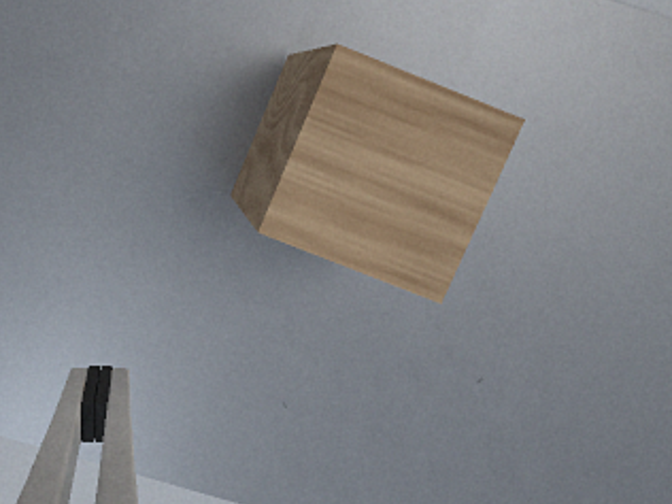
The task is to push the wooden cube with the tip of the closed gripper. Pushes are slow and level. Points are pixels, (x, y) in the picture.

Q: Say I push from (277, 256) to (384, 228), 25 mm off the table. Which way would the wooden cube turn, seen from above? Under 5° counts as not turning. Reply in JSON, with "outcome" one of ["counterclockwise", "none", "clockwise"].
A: {"outcome": "counterclockwise"}
